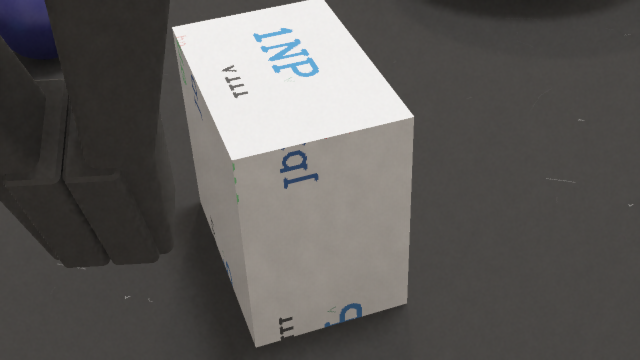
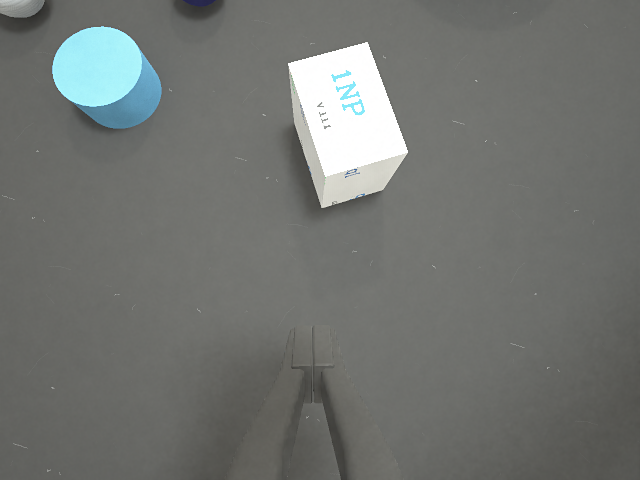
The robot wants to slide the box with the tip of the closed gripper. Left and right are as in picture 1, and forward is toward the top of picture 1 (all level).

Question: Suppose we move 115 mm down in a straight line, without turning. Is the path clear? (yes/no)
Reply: yes
